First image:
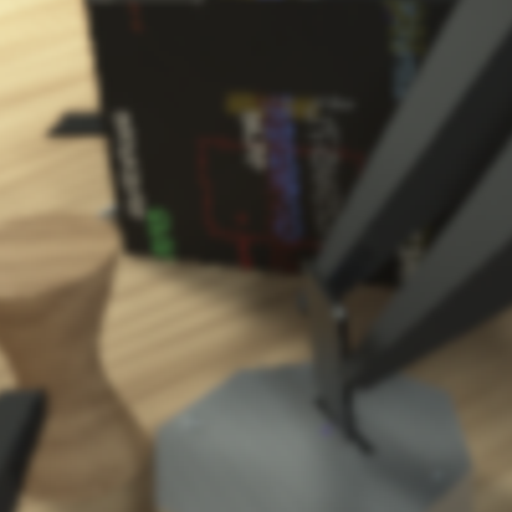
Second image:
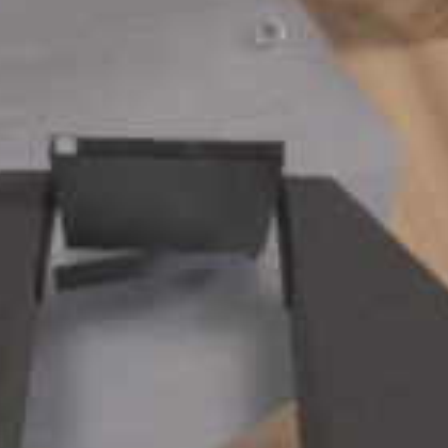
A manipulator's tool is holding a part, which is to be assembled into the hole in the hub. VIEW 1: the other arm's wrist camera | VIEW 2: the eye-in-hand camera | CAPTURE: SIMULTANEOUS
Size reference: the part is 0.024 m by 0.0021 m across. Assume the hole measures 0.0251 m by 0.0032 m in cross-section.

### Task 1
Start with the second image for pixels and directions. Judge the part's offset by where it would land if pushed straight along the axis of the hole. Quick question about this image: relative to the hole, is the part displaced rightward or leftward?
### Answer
It's displaced rightward.

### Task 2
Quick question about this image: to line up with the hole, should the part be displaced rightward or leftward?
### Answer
It should be displaced leftward.

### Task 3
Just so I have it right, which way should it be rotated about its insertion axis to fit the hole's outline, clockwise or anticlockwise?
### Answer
Anticlockwise

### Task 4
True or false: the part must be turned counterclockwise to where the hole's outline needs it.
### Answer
True

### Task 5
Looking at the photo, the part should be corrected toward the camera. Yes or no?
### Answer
Yes
